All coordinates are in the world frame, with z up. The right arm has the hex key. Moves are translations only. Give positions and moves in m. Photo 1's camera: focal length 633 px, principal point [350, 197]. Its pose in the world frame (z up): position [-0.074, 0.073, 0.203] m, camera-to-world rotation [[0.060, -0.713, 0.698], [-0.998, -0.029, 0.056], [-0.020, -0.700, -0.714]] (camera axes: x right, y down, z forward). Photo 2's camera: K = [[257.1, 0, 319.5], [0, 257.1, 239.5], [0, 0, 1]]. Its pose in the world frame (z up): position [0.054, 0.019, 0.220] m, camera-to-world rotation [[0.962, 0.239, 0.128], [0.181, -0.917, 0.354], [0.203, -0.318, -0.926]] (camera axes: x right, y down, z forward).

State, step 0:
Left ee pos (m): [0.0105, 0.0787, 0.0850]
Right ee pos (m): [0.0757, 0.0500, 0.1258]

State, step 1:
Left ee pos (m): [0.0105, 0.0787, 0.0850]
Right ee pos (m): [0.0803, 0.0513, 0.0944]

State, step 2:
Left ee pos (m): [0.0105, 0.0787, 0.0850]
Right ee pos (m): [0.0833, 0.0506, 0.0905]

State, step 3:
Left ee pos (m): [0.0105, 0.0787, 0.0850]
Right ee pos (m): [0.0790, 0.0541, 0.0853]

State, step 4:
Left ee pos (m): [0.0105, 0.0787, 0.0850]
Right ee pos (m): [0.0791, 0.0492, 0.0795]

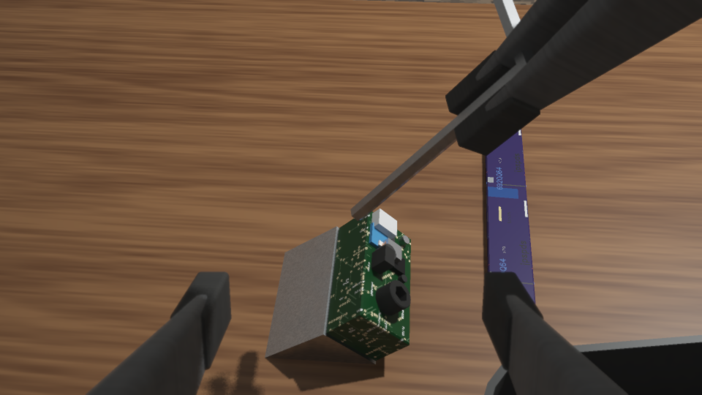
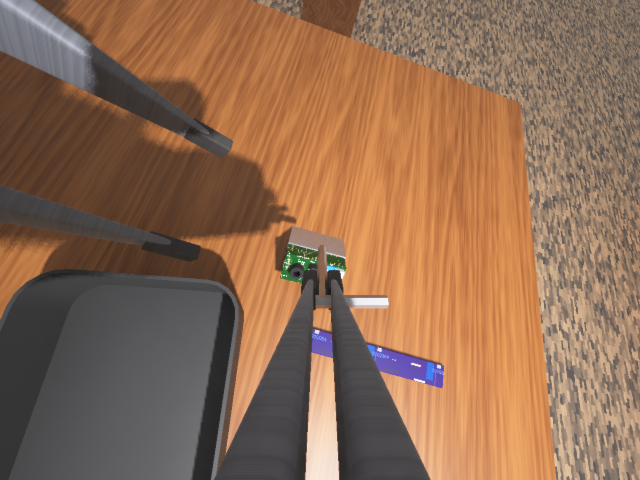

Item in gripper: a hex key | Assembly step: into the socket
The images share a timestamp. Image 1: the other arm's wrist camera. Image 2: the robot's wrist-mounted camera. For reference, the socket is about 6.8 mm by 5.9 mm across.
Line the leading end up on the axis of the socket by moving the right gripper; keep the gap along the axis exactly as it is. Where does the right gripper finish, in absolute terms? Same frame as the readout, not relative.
[0.0662, 0.0256, 0.0560]
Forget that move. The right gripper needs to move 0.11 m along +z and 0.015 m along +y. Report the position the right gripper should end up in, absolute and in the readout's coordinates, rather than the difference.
[0.0791, 0.0642, 0.1895]
